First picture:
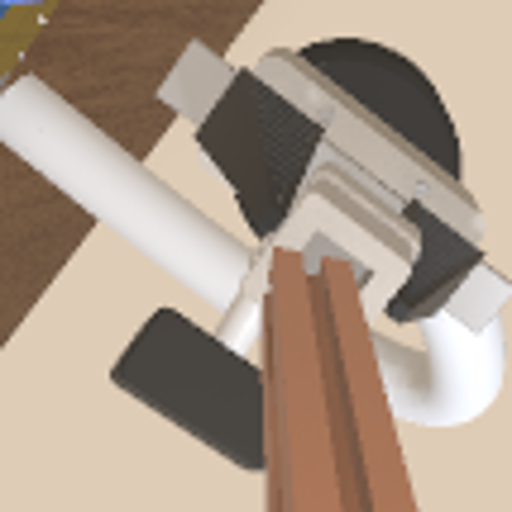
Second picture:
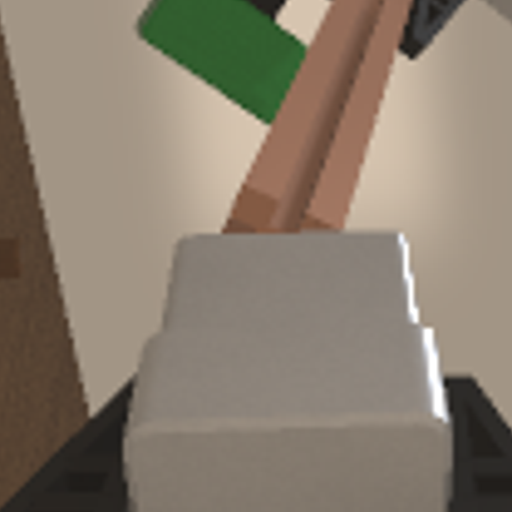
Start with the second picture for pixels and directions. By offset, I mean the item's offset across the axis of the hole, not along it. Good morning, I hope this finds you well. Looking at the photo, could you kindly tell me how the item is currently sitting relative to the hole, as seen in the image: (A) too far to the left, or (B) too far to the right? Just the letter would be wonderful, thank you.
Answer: A
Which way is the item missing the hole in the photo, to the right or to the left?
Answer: It's missing it to the left.
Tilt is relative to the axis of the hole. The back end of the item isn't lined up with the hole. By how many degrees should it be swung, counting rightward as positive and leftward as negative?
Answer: -10.3°
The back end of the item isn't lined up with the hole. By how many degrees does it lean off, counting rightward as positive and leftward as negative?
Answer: +10.3°
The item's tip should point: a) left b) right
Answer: b
